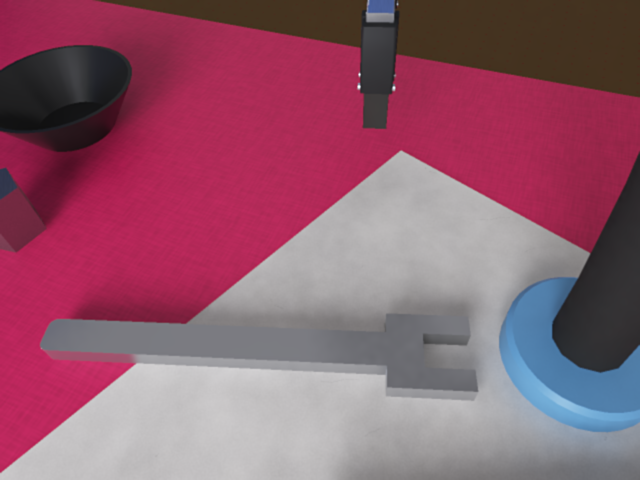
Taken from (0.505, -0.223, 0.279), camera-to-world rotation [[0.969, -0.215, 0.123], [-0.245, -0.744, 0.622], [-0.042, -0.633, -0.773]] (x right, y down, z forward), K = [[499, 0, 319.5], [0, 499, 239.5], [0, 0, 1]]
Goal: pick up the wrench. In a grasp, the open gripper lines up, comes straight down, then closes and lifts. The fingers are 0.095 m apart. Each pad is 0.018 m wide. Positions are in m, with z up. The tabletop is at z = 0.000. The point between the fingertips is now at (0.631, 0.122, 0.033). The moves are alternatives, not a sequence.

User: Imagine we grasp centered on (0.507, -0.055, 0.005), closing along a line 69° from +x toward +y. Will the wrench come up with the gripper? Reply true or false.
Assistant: true

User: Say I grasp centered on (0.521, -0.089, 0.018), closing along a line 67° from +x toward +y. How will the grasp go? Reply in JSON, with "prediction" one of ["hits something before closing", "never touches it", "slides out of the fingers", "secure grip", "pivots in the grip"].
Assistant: {"prediction": "never touches it"}

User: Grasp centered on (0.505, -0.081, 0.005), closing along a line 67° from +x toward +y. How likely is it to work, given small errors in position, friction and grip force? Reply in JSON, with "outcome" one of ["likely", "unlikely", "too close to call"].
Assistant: {"outcome": "likely"}

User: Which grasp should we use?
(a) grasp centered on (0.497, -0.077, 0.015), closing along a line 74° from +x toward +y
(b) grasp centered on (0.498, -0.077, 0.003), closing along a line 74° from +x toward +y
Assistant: (b)

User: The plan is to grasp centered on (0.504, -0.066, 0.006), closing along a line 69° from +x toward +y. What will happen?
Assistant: It's held firmly, and lifts cleanly.
